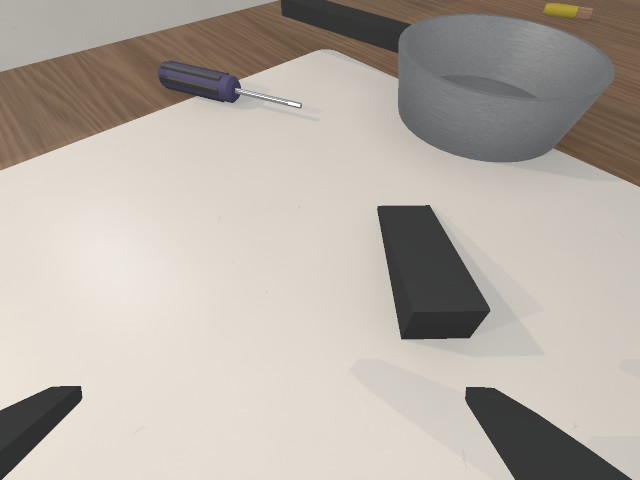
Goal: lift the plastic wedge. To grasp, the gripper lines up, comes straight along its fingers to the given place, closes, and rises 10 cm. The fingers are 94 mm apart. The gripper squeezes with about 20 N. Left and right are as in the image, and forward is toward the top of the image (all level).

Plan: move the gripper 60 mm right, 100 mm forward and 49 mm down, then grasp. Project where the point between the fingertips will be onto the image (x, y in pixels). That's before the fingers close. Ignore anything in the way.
[411, 227]

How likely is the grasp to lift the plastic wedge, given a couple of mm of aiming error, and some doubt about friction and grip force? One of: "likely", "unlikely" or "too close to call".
likely

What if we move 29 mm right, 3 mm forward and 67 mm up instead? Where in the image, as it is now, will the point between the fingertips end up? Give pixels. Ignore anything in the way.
[493, 166]

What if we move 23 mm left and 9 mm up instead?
[168, 379]

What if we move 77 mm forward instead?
[291, 184]

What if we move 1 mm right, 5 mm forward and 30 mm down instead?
[287, 406]
